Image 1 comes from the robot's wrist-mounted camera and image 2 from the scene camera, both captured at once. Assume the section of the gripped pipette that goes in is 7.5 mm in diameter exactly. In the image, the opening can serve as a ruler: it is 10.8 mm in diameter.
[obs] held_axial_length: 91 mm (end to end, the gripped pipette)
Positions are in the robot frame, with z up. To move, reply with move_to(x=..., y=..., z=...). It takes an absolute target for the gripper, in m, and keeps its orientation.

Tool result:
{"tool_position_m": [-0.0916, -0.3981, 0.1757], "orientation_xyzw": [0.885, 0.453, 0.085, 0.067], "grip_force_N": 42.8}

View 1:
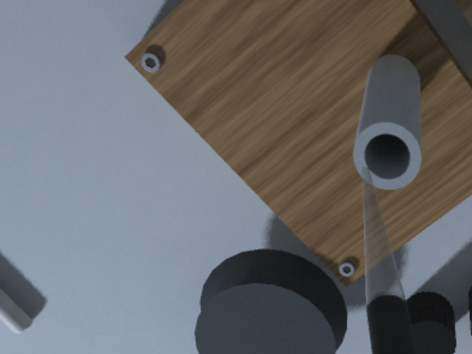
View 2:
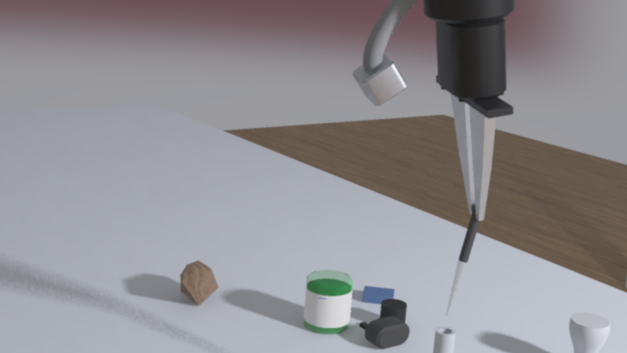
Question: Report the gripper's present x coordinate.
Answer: -0.0916 m
